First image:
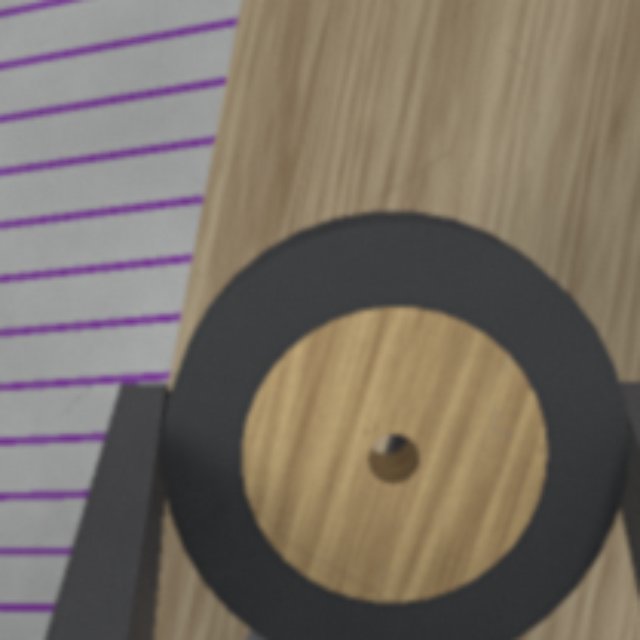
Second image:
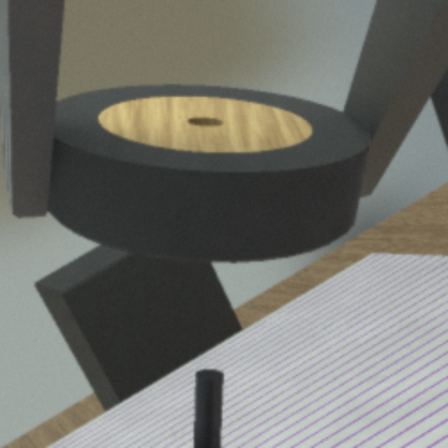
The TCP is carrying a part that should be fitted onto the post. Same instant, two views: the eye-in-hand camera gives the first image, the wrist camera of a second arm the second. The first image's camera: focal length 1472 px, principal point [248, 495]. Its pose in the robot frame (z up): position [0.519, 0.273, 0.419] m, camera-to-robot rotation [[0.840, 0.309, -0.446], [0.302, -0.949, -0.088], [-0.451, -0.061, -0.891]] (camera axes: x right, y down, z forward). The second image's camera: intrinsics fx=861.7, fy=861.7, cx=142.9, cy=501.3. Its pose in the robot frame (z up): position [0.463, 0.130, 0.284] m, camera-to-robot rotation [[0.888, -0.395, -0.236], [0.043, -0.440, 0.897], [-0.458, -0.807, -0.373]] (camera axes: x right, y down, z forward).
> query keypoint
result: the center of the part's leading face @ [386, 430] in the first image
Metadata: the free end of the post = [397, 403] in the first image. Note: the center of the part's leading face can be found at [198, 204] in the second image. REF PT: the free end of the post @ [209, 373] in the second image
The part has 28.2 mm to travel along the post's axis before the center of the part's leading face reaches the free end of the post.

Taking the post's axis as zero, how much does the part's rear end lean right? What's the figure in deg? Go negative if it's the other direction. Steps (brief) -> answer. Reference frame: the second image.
Leading end at [198, 204]
10 mm back along its center line: [204, 136]
If it were straight, that would be at [200, 134]
The difference has a component of 3.6 px right
At about 6.75 px/mm, that's 3.6 / 6.75 = 0.5 mm
Its rear end leans asin(0.5 / 10) = 3° that way, so its leading end points left
Answer: 3
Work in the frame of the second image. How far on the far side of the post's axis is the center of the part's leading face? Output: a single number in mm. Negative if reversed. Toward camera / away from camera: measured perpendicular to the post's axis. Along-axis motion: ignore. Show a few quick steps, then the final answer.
Leading end at [198, 204], post at [209, 373]
Gap along the axis ≈ 28.2 mm
Pushed straight on, it lands at [194, 377]
Its miss has a component of 4.0 px toward the camera
Scale that way ≈ 2.05 px/mm
Offset = 4.0 / 2.05 = 2.0 mm
Answer: -2.0
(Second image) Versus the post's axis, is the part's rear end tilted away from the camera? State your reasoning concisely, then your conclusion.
If it were straight, the part would be seen about 80° from end-on
It's seen about 72° from end-on
Its rear end leans 80 - 72 = 8° toward the camera, so its leading end points away from the camera
Answer: No
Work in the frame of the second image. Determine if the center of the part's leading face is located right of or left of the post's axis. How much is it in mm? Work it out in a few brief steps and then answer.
Leading end at [198, 204], post at [209, 373]
Gap along the axis ≈ 28.2 mm
Pushed straight on, it lands at [194, 377]
Its miss has a component of 14.9 px left
Scale that way ≈ 5.85 px/mm
Offset = 14.9 / 5.85 = 2.5 mm
Answer: 2.5 mm left
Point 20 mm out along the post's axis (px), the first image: [408, 415]
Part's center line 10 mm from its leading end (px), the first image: [392, 453]
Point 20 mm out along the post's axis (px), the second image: [213, 255]
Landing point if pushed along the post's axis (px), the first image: [373, 411]
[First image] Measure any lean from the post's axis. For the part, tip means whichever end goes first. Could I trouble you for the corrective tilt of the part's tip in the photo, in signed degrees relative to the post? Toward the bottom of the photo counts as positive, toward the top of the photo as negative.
+9°
